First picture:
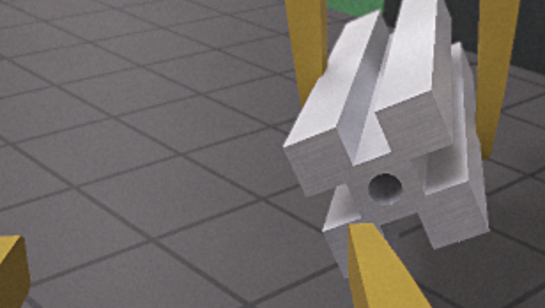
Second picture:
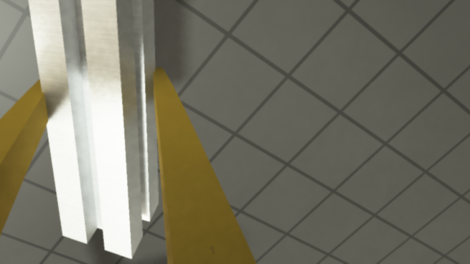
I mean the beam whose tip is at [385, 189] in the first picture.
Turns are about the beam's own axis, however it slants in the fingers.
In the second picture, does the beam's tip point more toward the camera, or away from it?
Away
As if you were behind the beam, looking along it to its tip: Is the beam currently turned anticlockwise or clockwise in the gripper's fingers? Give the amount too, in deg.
Clockwise, 22 degrees
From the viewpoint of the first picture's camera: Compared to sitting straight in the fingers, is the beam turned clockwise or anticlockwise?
Anticlockwise
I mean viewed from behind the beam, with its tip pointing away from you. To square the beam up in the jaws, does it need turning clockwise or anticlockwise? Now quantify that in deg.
Anticlockwise, 22 degrees
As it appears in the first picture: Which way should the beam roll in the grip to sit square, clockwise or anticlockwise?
Clockwise
